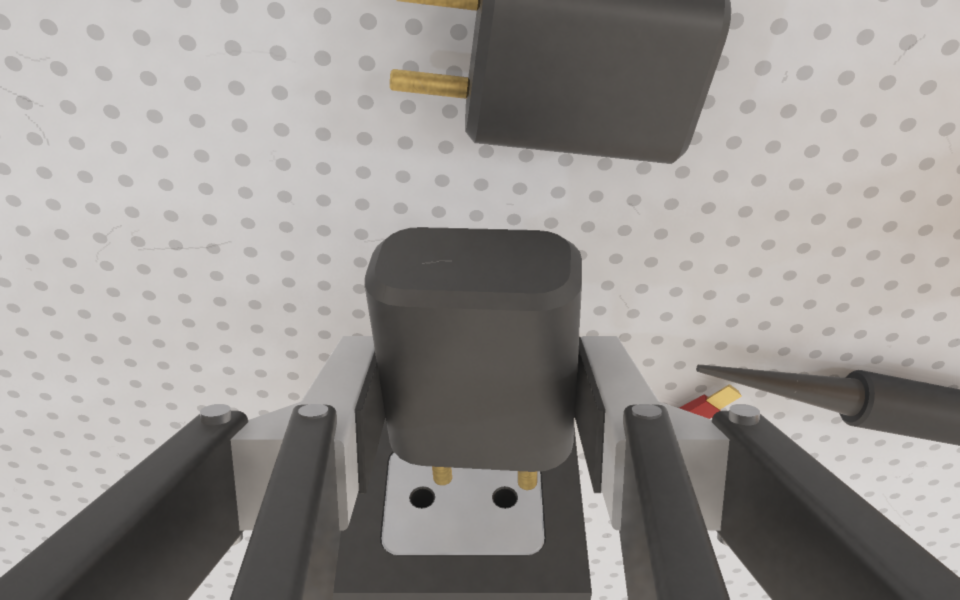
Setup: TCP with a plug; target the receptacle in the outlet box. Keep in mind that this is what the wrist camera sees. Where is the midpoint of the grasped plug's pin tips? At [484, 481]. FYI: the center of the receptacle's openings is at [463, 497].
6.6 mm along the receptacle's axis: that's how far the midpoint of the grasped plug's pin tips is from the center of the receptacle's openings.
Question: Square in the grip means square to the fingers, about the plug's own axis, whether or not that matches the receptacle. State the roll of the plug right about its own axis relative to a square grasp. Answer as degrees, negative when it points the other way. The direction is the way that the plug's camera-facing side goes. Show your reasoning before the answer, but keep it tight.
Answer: Across its leading end, its midline runs from [433, 478] to [536, 484]
Square in the fingers, that would run from [433, 482] to [536, 480]
So it's rolled about 5° left
Answer: -5
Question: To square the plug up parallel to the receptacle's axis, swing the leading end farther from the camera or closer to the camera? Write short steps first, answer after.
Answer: Leading end at [484, 481]
50 mm back along its center line: [476, 312]
If it were straight, that would be at [486, 322]
The difference has a component of 10.8 px farther from the camera
At about 3.8 px/mm, that's 10.8 / 3.8 = 2.8 mm
Its back end leans asin(2.8 / 50) = 3° that way, so its leading end points closer to the camera
Answer: Farther
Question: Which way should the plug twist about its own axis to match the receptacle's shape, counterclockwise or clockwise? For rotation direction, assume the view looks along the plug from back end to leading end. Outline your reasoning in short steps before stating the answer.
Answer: Across its leading end, its midline runs from [433, 478] to [536, 484]
Matched to the receptacle, that would run from [433, 482] to [536, 480]
So it's rolled about 5° clockwise
Answer: Counterclockwise
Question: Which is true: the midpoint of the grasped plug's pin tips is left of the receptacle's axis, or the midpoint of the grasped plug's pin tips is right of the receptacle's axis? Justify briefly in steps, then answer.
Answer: Leading end at [484, 481], receptacle at [463, 497]
Gap along the axis ≈ 6.6 mm
Pushed straight in, it lands at [484, 498]
Its miss has a component of 21.2 px right
Scale that way ≈ 4.36 px/mm
Offset = 21.2 / 4.36 = 4.9 mm
Answer: Right
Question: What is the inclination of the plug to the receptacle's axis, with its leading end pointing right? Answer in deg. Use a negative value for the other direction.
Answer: 2
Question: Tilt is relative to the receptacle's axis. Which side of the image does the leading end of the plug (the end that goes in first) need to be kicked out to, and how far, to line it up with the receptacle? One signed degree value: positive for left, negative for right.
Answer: 2°
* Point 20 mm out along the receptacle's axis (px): [462, 444]
